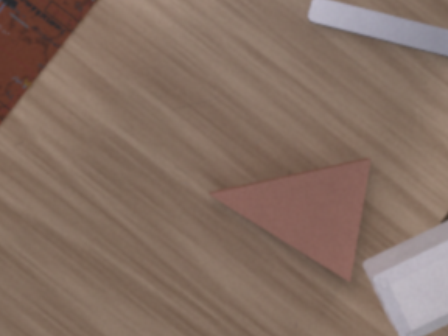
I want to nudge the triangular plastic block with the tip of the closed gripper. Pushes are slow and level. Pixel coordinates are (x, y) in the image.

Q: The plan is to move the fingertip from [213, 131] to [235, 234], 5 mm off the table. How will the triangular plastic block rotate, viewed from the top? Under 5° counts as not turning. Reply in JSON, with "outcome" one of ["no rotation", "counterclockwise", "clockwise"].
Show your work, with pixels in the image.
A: In the image, it goes mostly down.
The center of mass is at [309, 210].
The push's line passes left of the center of mass.
Pushing down, left of the center of mass, turns it counterclockwise.
Answer: {"outcome": "counterclockwise"}
